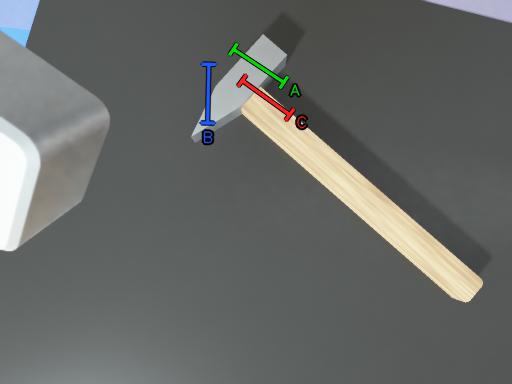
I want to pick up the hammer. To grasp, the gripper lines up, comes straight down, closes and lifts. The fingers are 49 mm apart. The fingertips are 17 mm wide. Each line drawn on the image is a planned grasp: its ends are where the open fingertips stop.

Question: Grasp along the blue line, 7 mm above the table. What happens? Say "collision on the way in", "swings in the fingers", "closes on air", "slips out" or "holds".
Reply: collision on the way in

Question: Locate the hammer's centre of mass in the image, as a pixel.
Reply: (257, 100)
